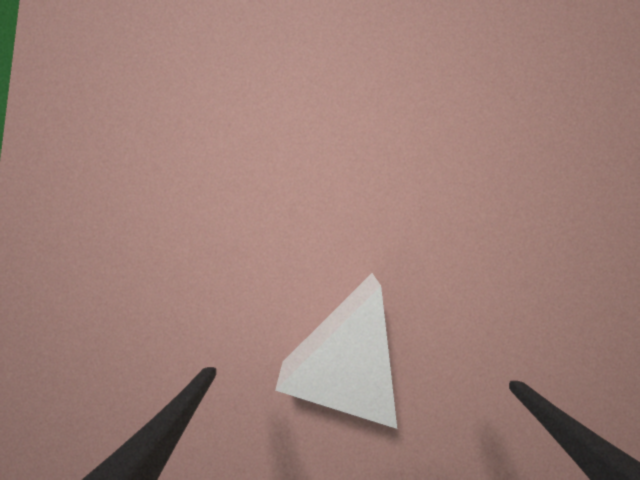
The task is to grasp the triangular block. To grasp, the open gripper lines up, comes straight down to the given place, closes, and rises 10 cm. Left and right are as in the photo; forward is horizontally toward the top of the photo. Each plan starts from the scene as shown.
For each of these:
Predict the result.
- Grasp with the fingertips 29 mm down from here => The fingers miss it, and close on air.
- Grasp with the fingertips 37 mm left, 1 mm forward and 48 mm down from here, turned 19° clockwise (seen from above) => A finger hits the triangular block on the way in.
